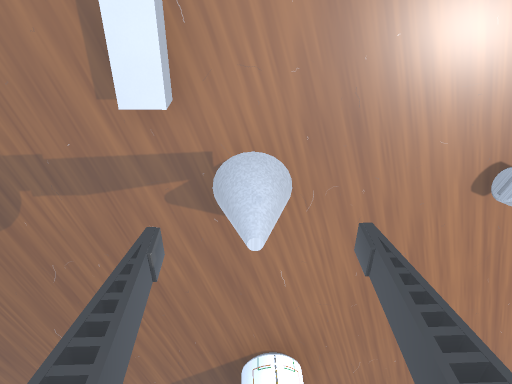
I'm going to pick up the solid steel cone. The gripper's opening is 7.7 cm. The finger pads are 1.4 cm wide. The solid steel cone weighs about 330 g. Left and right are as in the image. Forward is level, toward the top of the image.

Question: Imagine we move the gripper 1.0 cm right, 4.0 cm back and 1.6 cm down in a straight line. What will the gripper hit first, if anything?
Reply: Nothing
